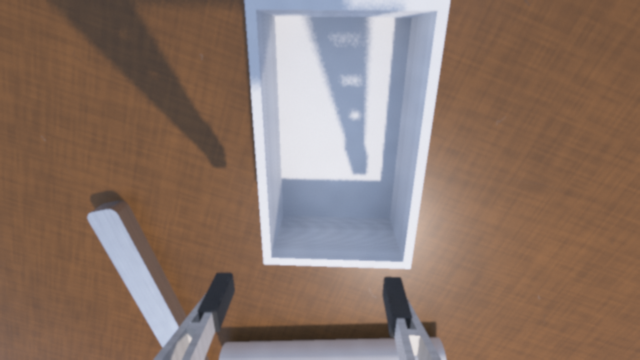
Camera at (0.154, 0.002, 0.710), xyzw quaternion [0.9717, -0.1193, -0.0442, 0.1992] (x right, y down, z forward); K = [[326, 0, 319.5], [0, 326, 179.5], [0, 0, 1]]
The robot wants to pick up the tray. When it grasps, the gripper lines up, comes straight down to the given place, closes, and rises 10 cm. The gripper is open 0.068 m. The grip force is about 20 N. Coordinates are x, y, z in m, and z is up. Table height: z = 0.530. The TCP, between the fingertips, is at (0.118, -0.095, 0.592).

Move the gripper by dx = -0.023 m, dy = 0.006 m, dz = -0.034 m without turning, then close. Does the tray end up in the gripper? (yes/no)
no

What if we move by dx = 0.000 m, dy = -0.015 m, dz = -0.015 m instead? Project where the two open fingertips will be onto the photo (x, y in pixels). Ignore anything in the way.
(252, 285) and (384, 288)

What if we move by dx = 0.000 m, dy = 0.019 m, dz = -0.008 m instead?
(224, 237) and (372, 240)

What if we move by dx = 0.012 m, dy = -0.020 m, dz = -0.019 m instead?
(279, 282) and (407, 285)

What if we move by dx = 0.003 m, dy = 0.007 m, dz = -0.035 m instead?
(253, 228) and (378, 231)

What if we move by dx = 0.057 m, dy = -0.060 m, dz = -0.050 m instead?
(370, 285) and (478, 288)
